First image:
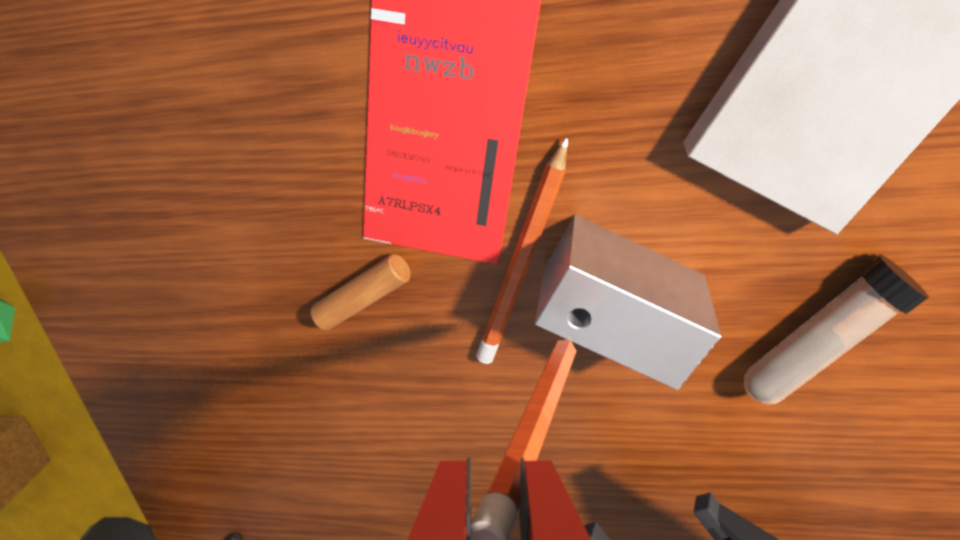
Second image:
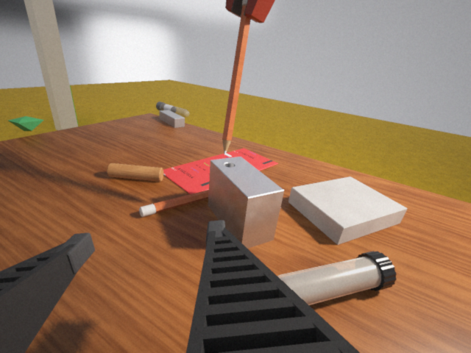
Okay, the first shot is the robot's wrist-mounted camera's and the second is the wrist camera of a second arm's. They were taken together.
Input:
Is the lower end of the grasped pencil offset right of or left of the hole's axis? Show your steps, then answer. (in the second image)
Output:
Leading end at [224, 154], hole at [229, 164]
Gap along the axis ≈ 9.4 mm
Pushed straight in, it lands at [223, 164]
Its miss has a component of 5.7 px left
Scale that way ≈ 1.17 px/mm
Offset = 5.7 / 1.17 = 4.9 mm
Answer: left

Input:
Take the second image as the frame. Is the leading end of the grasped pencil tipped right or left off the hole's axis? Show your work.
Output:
Leading end at [224, 154]
50 mm back along its center line: [234, 92]
If it were straight, that would be at [229, 92]
The difference has a component of 4.7 px right
At about 1.3 px/mm, that's 4.7 / 1.3 = 3.6 mm
Its tail end leans asin(3.6 / 50) = 4° that way, so its leading end points left
Answer: left

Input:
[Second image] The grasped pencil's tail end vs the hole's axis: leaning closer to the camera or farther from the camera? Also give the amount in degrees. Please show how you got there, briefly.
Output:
If it were straight, the grasped pencil would be seen about 68° from end-on
It's seen about 83° from end-on
Its tail end leans 83 - 68 = 15° farther from the camera, so its leading end points closer to the camera
Answer: 15° farther
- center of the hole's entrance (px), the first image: [579, 318]
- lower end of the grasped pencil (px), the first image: [569, 338]
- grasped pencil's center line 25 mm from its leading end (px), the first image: [559, 363]
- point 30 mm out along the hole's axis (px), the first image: [576, 365]
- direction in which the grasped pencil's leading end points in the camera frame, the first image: [0.27, -0.23, 0.93]
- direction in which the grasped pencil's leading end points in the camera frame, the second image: [-0.16, 0.97, 0.20]
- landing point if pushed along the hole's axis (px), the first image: [570, 325]
